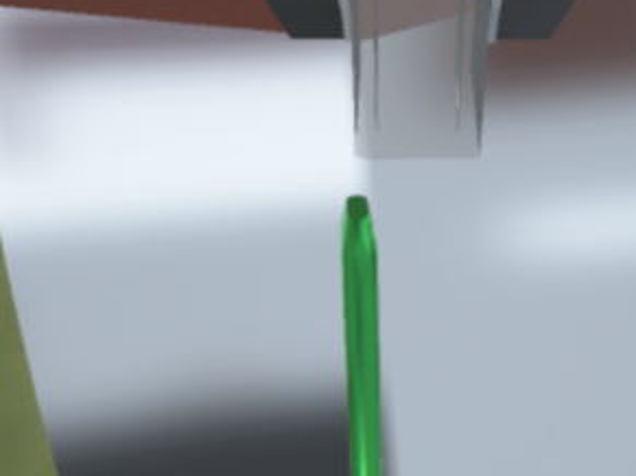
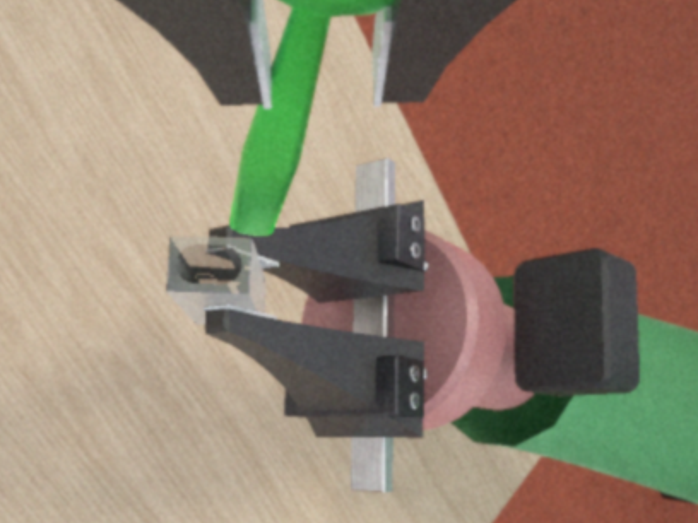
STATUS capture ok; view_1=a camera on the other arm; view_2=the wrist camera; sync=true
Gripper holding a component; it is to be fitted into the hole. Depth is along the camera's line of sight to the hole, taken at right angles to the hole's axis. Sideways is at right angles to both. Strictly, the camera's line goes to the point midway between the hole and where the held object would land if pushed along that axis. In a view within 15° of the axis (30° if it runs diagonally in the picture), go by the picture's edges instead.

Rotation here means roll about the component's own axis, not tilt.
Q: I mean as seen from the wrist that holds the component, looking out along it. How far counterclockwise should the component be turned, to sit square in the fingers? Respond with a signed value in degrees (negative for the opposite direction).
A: 8

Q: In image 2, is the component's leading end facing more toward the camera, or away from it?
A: away

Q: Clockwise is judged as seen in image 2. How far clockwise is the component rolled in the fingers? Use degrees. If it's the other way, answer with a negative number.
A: 8

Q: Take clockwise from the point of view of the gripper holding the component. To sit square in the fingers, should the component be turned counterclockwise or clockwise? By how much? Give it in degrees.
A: counterclockwise, 8°

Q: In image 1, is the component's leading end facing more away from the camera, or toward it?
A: toward
